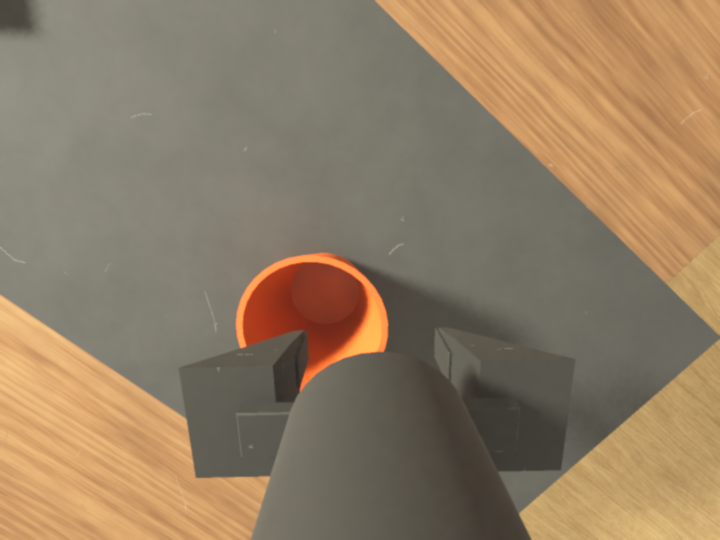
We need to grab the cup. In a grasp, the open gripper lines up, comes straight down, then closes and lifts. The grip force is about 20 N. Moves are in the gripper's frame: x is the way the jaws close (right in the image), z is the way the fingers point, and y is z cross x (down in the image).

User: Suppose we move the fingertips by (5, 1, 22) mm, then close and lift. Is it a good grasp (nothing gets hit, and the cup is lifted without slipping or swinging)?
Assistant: No
